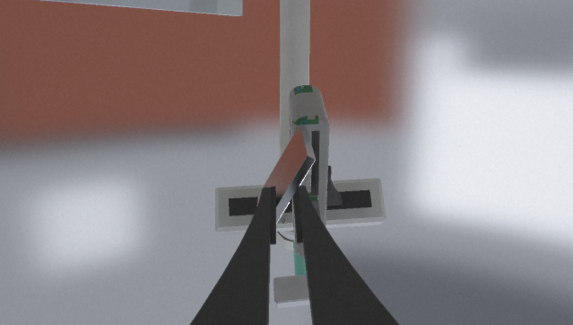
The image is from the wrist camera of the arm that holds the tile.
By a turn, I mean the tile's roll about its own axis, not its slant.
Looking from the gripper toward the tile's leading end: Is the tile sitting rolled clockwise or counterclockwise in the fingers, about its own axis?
clockwise
